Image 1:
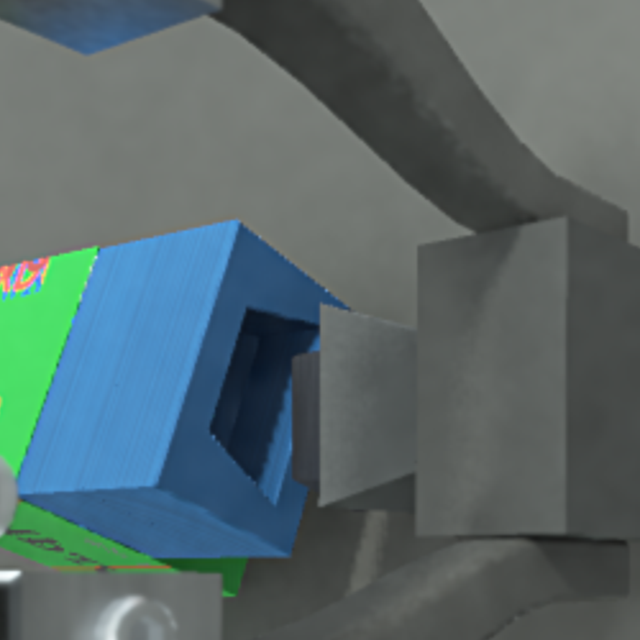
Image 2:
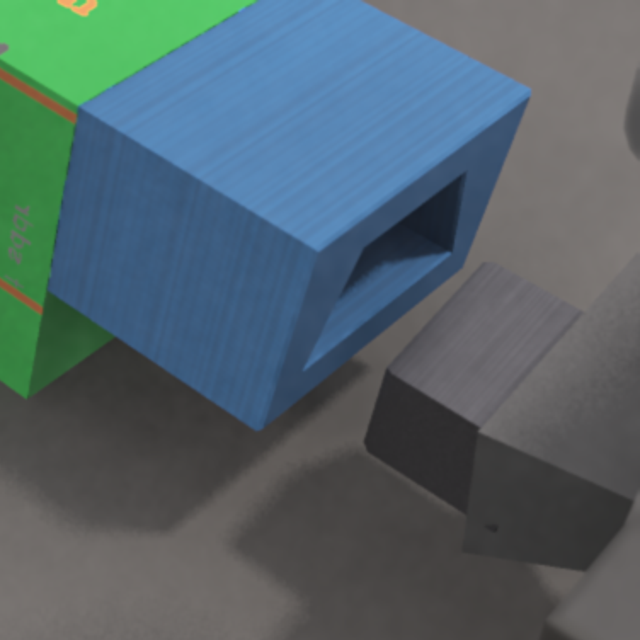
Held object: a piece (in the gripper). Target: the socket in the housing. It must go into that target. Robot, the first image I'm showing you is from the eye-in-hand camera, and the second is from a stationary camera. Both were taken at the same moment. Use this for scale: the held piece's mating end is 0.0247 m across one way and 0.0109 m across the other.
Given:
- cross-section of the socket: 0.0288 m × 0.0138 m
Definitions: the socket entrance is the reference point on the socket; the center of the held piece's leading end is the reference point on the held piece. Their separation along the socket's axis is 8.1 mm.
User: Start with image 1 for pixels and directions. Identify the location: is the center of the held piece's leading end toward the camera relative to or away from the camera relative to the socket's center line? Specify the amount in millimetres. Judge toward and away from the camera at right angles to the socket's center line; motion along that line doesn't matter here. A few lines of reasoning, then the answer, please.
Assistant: Image 1: tip at (320, 422), socket at (266, 391)
Image 2: tip at (433, 341), socket at (397, 260)
Let g be the gap along the axis, d the offset away from image 1's camera, and s the offset downward in image 1
s ≈ 5.1 mm
In image 1 it looks 6.6 mm out along the axis: 0.69 g + 0.73 d - 0.01 s = 6.6
In image 2 it looks 7.7 mm out along the axis: 0.96 g + 0.27 d - 0.1 s = 7.7
Solving: g = 8.2 mm, d = 1.4 mm
Answer: Away, 1.4 mm
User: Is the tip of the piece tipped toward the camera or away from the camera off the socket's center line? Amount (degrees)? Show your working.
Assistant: If it were straight, the piece would be seen about 46° from end-on
It's seen about 43° from end-on
Its rear end leans 46 - 43 = 3° toward the camera, so its tip points away from the camera
Answer: Away, 3°
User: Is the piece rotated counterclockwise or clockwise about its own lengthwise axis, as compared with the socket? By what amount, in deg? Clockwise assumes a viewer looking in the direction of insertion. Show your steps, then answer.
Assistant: Across its tip, its midline runs from (319, 503) to (320, 342)
Matched to the socket, that would run from (298, 496) to (340, 351)
So it's rolled about 20° counterclockwise
Answer: Counterclockwise, 20°
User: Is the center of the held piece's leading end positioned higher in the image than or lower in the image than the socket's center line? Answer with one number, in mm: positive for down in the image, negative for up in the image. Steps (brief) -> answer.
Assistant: Tip at (320, 422), socket at (266, 391)
Gap along the axis ≈ 8.1 mm
Pushed straight in, it lands at (279, 426)
Its miss has a component of 36.2 px down in the image
Scale that way ≈ 7.05 px/mm
Offset = 36.2 / 7.05 = 5.1 mm
Answer: +5.1
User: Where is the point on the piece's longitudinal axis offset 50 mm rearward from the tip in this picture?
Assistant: (614, 395)
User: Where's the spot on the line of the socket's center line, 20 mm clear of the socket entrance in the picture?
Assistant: (371, 379)
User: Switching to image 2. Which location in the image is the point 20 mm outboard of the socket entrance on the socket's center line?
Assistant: (561, 357)
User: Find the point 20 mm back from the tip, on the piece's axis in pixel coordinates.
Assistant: (601, 441)
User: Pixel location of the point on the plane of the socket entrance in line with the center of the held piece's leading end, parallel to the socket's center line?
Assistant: (369, 302)
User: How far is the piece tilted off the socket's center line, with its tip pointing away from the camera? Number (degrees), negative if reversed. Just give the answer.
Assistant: +2
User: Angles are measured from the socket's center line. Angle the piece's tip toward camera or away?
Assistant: toward
